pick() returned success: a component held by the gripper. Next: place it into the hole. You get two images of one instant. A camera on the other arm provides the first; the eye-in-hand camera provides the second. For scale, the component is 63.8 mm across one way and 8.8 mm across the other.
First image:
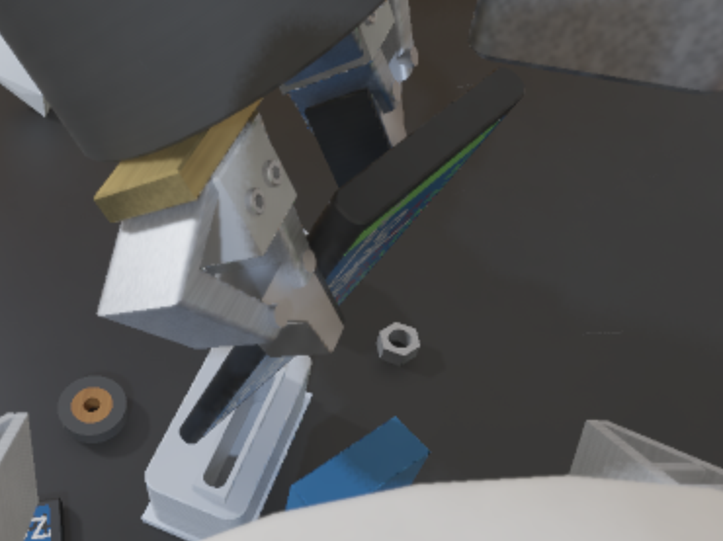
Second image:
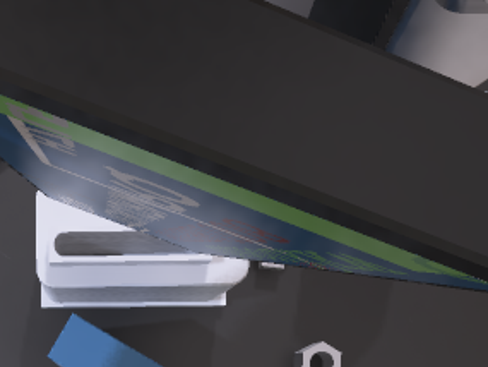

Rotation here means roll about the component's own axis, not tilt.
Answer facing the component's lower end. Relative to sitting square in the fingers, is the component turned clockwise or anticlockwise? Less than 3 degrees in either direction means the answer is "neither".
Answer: anticlockwise

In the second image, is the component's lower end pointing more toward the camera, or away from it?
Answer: away
